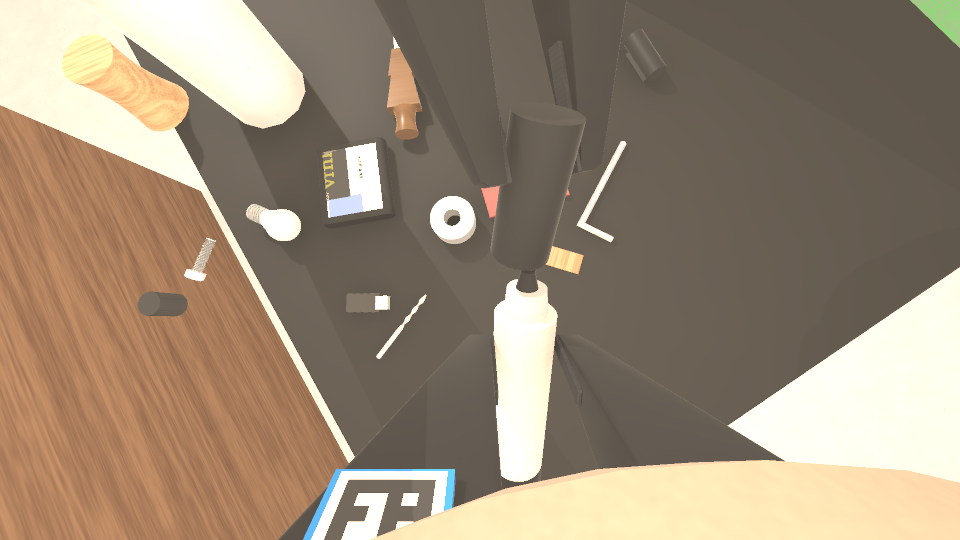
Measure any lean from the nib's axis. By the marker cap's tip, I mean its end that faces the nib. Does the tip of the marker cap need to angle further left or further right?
Further right
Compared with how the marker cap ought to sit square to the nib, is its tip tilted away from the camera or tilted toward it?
Away from the camera
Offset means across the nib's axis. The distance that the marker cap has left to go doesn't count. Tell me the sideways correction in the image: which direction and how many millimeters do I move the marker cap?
Right, 2.7 mm
